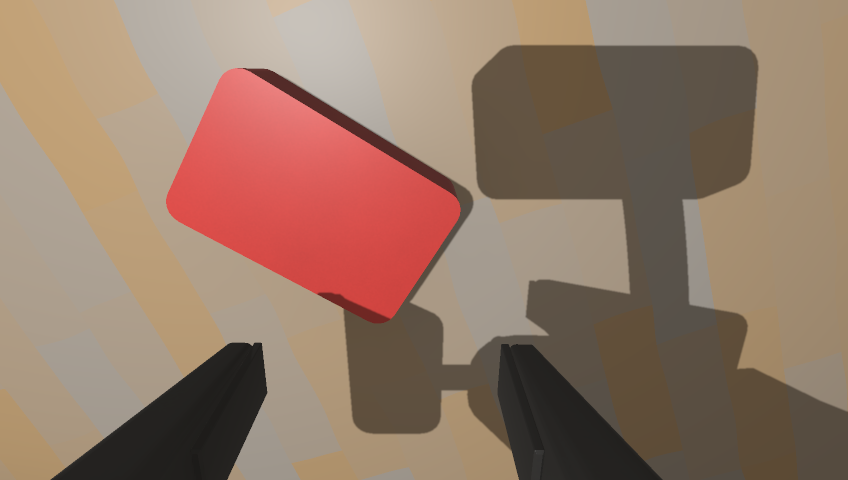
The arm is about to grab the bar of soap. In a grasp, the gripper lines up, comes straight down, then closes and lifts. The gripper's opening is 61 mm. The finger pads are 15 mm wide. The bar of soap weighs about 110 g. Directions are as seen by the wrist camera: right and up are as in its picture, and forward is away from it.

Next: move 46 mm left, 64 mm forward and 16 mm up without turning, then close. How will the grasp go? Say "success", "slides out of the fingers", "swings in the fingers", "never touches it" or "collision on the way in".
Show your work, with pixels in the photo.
Open fingertips: (202, 283) and (357, 284)
Their height above the table: 11 mm
Way in: a finger hits the bar of soap at (353, 282).
Answer: collision on the way in

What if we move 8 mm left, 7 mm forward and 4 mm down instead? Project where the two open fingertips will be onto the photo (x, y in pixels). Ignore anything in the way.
(244, 374) and (465, 375)

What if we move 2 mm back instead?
(263, 369) and (499, 370)

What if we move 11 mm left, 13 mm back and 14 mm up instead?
(200, 321) and (462, 322)

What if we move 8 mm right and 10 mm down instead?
(294, 406) and (528, 407)

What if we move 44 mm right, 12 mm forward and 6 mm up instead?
(432, 336) and (644, 337)
